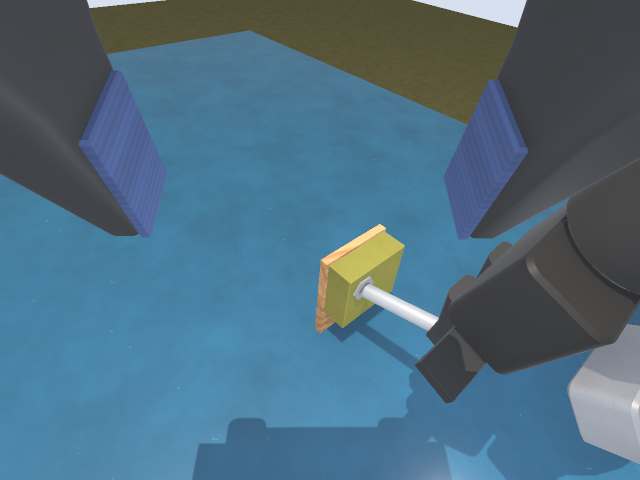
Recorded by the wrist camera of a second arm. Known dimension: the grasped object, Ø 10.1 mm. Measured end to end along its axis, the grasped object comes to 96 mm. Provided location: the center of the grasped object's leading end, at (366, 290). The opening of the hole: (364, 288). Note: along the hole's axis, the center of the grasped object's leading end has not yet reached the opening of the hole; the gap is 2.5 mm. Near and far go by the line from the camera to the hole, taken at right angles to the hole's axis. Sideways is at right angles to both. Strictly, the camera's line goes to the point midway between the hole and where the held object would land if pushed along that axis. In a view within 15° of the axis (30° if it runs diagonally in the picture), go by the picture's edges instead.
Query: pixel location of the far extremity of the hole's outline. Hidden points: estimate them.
(366, 290)
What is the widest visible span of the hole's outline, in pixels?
15 px
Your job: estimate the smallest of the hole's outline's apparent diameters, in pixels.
6 px
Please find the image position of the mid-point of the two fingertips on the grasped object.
(446, 332)
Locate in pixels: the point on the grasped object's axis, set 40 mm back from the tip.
(418, 317)
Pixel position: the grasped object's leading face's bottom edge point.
(363, 297)
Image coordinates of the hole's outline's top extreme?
(369, 282)
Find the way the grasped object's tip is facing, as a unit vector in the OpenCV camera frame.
[-0.73, -0.32, 0.60]
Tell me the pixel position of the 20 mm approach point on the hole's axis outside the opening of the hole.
(386, 306)
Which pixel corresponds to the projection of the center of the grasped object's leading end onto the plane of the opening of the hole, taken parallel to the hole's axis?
(364, 288)
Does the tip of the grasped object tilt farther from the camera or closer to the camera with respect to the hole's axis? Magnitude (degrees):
farther, 6.6°
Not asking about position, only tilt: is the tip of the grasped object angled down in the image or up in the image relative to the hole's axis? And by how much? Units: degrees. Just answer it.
down, 11.6°
